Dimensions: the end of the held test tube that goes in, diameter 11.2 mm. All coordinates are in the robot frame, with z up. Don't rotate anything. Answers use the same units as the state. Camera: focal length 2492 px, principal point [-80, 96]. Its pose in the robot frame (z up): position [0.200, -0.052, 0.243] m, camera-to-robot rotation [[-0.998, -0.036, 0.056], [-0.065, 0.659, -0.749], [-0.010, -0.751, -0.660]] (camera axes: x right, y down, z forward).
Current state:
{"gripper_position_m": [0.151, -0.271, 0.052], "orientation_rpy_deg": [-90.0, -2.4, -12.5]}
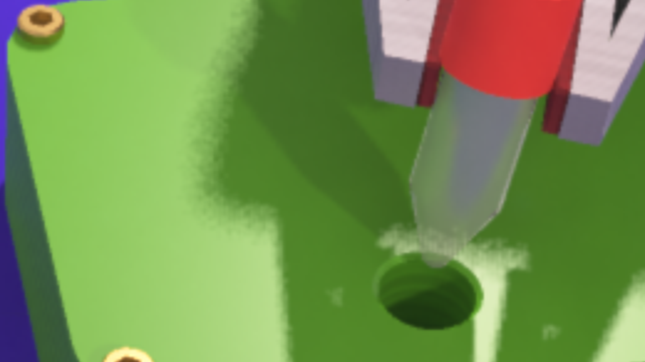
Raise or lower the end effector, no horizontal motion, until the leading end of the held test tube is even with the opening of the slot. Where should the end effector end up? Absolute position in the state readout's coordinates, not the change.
[0.151, -0.271, 0.050]

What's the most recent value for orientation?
[-90.0, -2.4, -12.5]
